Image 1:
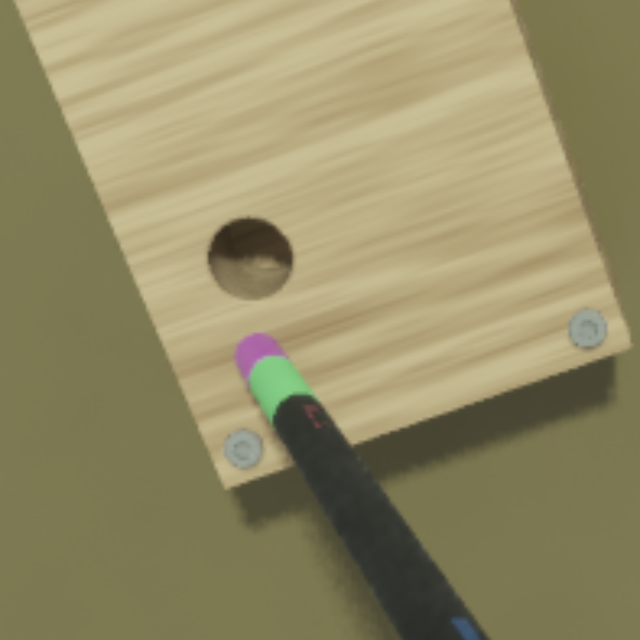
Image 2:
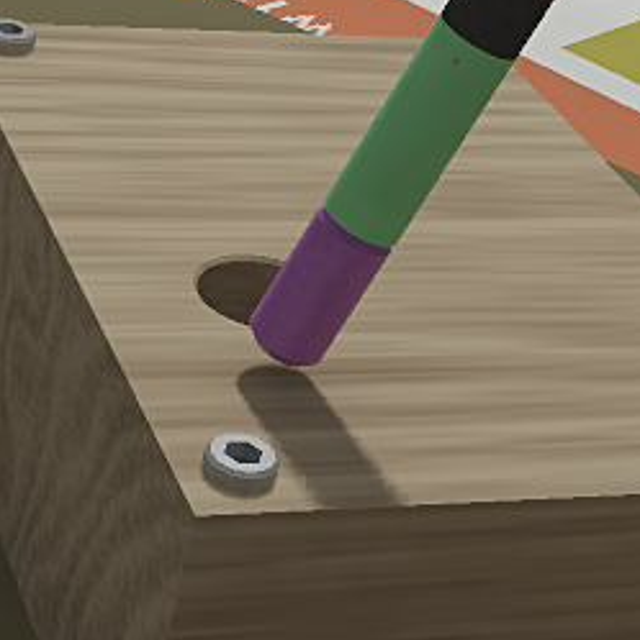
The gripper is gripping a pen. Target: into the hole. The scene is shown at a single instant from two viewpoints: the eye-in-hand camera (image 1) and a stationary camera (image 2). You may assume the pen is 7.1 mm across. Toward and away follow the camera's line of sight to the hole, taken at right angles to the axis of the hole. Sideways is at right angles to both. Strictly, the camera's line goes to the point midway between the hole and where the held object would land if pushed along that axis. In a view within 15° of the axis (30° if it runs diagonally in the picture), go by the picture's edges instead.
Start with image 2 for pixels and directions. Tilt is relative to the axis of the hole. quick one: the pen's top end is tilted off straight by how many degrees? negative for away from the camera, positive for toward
-3°
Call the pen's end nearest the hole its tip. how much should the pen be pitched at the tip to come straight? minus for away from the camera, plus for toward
-3°
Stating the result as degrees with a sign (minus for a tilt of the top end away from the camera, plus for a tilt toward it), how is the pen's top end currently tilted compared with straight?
-3°
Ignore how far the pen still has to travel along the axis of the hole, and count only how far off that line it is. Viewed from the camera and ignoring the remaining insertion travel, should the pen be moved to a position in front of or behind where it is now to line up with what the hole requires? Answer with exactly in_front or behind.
behind
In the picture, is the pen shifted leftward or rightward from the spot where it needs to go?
It's shifted rightward.
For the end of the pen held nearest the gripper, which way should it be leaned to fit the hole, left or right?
left
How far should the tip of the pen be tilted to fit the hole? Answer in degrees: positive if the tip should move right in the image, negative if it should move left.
+17°
